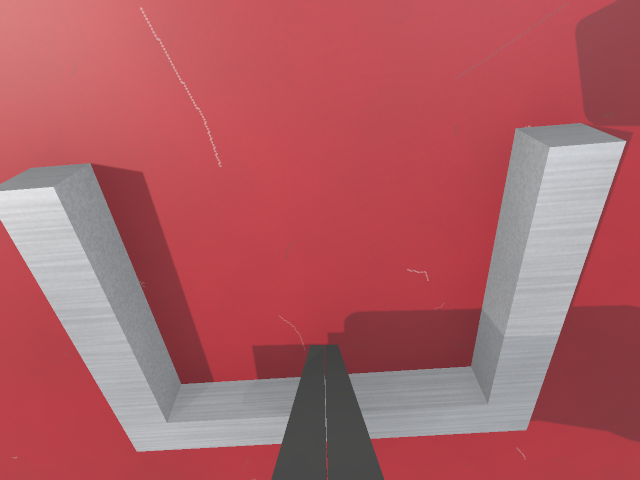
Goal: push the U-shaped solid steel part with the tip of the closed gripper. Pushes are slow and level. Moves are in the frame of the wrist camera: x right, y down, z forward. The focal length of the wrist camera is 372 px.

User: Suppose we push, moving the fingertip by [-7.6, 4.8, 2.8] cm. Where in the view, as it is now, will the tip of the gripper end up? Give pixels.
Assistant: [128, 454]

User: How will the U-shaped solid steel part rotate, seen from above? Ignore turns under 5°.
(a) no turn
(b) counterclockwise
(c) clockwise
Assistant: b
